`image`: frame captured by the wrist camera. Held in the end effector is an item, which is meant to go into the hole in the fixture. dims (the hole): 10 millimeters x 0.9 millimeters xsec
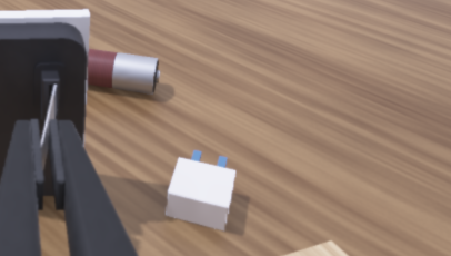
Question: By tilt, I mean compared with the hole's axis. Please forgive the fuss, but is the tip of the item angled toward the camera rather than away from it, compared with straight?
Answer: Yes
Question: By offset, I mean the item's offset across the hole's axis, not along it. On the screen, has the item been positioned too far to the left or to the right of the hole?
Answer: It has been positioned too far to the right.
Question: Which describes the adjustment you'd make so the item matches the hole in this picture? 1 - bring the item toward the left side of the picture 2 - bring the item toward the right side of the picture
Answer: 1
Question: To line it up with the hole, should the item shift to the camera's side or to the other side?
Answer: the other side
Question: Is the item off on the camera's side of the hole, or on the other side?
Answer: the camera's side
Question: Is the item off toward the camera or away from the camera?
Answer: toward the camera
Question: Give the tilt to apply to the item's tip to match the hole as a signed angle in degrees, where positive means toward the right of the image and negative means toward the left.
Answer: -14.4°
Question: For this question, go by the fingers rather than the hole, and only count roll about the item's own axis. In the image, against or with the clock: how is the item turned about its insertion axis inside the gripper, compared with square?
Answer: against the clock
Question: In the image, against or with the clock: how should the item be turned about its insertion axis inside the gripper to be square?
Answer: with the clock
